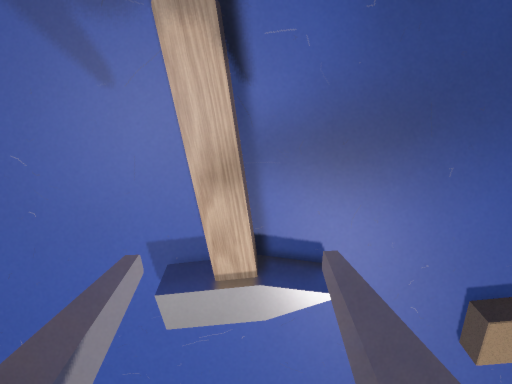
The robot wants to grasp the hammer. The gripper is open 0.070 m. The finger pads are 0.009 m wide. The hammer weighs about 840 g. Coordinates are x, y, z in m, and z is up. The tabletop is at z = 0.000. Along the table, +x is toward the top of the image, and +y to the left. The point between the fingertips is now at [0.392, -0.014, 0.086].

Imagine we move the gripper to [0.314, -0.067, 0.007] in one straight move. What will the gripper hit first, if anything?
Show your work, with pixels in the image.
Path of the gripper's tip: [232, 260] to [312, 278]
Height above the table: 0.086 m to 0.007 m
After 0.092 m, a finger hits the hammer at [247, 286].
Answer: The hammer
